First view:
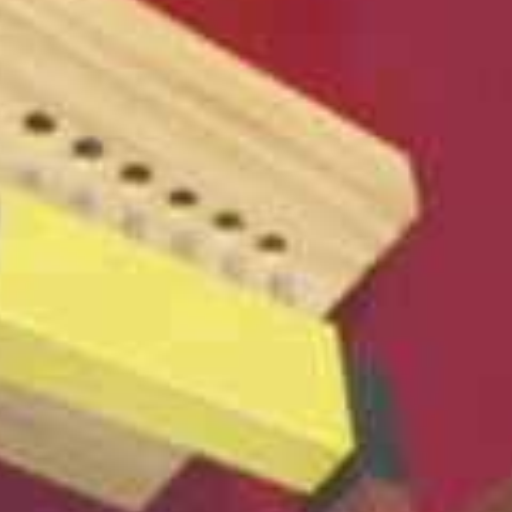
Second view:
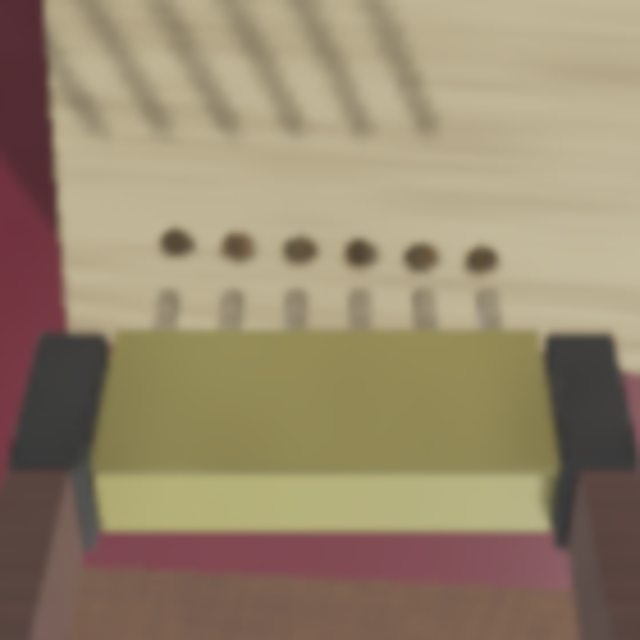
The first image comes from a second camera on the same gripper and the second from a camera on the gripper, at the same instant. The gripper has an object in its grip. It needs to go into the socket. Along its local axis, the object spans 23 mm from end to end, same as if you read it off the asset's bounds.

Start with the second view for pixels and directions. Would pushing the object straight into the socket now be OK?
Not yet. Roll the object 4° clockwise, as seen from its tail end. Then slide it straight in.
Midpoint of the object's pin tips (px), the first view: (159, 229)
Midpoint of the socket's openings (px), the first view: (159, 191)
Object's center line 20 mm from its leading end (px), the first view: (158, 383)
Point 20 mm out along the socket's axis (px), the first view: (158, 333)
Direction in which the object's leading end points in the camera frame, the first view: [0.00, -0.66, 0.75]
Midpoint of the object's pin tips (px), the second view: (328, 297)
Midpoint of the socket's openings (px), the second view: (329, 252)
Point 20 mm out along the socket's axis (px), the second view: (326, 415)
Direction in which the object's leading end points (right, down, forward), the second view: [0.00, -0.67, 0.74]
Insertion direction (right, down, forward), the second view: [0.00, -0.67, 0.74]
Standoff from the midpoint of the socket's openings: 6 mm
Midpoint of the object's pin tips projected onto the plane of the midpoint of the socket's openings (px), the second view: (329, 253)
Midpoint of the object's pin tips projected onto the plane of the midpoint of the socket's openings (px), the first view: (159, 190)
